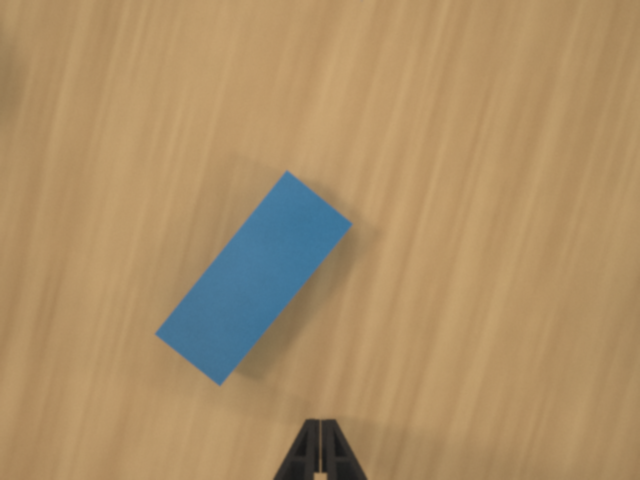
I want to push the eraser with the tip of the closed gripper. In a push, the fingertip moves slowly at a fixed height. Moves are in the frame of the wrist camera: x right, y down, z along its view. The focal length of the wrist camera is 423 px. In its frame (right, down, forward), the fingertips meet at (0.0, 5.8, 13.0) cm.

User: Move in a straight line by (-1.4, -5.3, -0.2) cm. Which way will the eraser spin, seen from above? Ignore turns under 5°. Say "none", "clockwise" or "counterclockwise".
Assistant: counterclockwise

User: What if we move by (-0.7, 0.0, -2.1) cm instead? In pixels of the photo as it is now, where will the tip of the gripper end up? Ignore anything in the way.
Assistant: (294, 467)

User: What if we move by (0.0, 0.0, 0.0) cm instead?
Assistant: (320, 429)

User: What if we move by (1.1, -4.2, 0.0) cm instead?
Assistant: (357, 293)
